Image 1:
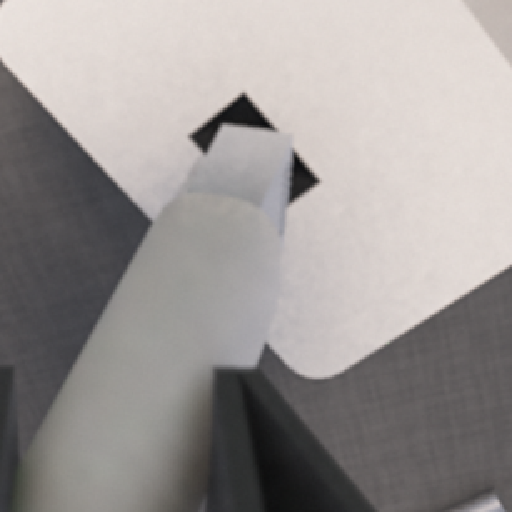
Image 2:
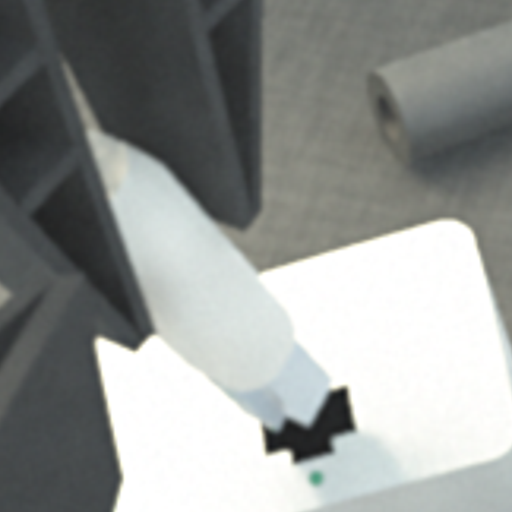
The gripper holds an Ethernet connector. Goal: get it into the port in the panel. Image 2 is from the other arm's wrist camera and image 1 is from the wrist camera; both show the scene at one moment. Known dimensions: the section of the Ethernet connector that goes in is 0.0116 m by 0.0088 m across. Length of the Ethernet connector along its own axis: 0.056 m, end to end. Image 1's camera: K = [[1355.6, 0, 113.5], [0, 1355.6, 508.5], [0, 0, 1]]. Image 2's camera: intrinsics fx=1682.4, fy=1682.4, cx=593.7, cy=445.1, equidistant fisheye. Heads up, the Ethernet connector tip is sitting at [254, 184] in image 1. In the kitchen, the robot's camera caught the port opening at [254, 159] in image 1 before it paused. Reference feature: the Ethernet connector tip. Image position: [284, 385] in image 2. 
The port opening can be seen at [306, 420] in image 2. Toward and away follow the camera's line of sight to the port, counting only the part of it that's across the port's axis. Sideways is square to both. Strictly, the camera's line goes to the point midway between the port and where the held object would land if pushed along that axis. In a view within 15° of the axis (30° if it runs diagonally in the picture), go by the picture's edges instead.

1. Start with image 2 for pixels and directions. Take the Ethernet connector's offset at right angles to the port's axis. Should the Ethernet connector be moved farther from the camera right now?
No
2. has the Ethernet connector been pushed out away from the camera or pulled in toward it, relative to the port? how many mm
pushed out away from the camera, 1.0 mm
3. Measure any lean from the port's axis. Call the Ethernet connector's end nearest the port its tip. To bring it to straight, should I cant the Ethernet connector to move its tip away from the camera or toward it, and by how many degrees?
Tip toward the camera, 6.9°
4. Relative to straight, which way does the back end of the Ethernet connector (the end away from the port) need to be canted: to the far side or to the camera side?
Far side
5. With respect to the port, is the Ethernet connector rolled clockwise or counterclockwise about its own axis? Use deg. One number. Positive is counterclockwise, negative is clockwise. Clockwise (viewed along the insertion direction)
-42.6
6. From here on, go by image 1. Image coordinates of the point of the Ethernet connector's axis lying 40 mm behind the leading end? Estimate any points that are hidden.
[136, 439]
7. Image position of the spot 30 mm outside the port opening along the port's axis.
[237, 317]
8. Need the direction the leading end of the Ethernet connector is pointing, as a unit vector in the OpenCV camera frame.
[0.29, -0.64, 0.71]
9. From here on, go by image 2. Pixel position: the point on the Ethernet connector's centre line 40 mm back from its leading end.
[145, 245]
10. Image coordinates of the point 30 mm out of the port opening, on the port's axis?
[229, 286]
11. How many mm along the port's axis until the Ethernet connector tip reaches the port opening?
7.5 mm
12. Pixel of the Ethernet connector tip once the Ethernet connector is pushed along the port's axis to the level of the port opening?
[301, 415]
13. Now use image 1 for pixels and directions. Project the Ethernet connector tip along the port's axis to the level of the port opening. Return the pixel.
[258, 150]
